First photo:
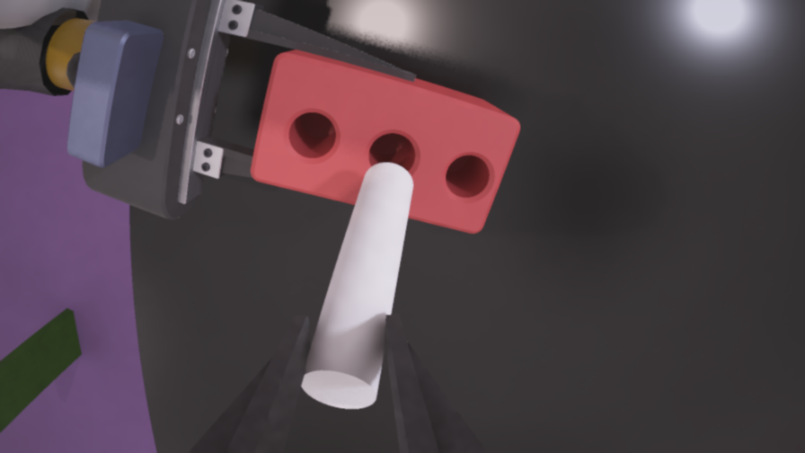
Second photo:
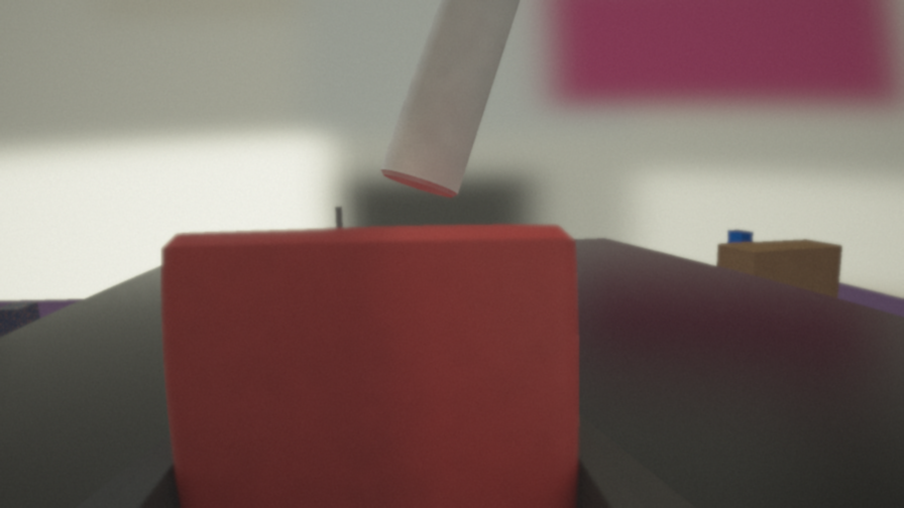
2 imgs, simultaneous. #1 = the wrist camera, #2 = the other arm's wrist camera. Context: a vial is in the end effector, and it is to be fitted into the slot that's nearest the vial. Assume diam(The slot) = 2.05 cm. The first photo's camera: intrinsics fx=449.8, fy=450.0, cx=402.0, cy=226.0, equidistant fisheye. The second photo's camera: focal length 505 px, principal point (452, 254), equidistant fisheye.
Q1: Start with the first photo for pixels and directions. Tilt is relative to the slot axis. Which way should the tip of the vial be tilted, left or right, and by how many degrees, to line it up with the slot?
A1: Left, 14 degrees
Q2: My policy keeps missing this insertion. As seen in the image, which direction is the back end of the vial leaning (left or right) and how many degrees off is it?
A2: Left, 14 degrees
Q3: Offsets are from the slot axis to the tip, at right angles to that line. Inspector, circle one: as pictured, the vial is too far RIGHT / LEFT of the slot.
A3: Left
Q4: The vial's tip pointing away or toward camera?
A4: toward
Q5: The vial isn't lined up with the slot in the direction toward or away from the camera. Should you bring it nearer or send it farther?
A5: Nearer
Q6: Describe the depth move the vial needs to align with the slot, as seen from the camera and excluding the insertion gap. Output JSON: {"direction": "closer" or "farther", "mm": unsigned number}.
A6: {"direction": "closer", "mm": 5}
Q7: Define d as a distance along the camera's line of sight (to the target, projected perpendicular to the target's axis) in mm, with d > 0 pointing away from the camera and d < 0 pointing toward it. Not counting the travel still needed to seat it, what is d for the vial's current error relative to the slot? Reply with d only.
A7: 5
